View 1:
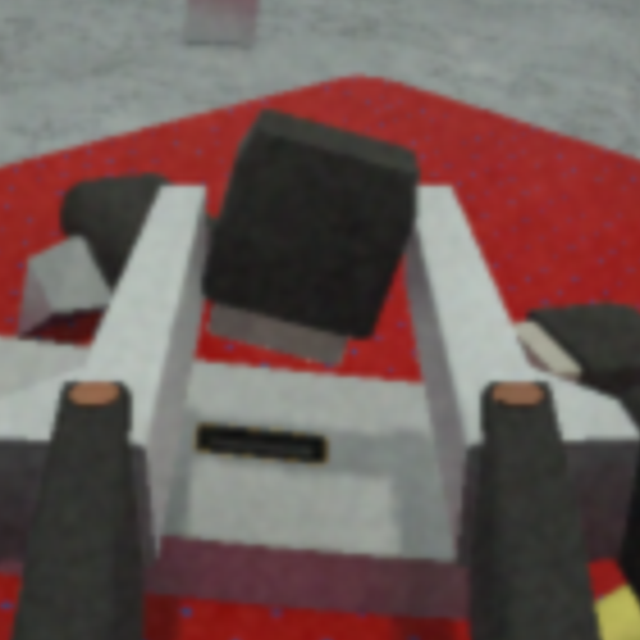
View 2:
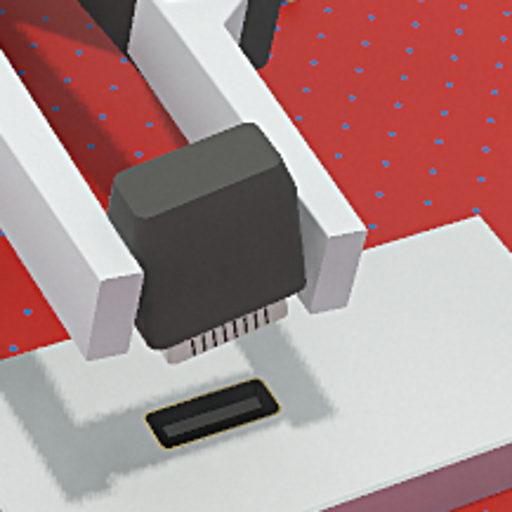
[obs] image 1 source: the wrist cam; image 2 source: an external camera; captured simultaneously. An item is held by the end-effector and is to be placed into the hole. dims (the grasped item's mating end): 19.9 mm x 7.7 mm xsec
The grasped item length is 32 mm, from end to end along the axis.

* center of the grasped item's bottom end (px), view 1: [274, 338]
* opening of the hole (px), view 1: [261, 443]
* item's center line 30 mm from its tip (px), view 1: [334, 155]
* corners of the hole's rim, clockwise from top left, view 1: [198, 422], [325, 435], [326, 464], [194, 451]
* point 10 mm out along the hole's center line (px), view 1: [268, 389]
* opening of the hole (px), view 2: [213, 413]
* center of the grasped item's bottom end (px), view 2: [220, 325]
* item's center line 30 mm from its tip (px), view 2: [199, 180]
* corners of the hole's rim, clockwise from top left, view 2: [142, 415], [259, 377], [282, 411], [164, 450]
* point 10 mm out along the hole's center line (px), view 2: [216, 367]
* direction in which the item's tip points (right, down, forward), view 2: [0.05, 0.74, 0.67]
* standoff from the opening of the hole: 18.9 mm
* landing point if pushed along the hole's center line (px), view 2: [213, 413]
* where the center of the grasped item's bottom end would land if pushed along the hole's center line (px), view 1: [261, 443]
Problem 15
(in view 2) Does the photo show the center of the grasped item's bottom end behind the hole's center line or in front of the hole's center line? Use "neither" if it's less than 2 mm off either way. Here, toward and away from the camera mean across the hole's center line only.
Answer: neither
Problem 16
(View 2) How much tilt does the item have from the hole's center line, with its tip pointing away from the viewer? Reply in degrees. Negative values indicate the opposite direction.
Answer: 3.8
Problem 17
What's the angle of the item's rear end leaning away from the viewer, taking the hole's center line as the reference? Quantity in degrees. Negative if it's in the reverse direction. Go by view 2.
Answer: -3.8
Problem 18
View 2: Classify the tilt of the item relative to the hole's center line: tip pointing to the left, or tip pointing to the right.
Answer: right
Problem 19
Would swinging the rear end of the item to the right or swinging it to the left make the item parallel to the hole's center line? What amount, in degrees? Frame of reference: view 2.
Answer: right, 8.5°
